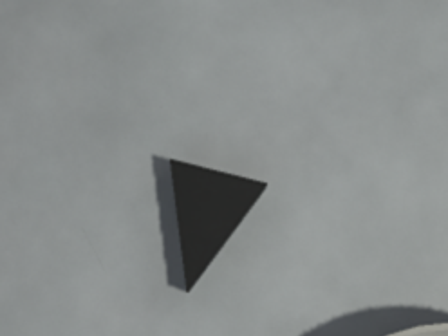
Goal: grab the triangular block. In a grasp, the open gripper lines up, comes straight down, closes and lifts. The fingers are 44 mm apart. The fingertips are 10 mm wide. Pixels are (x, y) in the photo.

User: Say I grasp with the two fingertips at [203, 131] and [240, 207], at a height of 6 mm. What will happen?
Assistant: A finger hits the triangular block on the way in.
